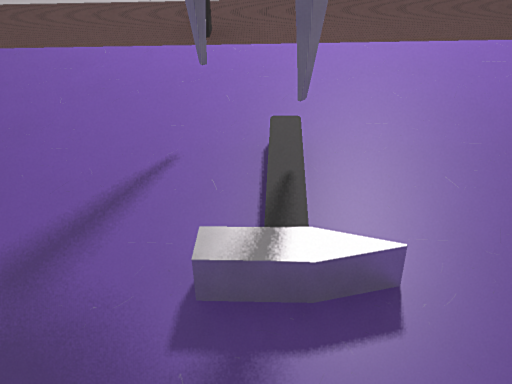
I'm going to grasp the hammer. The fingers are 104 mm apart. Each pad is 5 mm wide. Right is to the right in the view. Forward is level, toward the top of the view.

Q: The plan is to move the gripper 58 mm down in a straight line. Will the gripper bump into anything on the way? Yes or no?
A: Yes
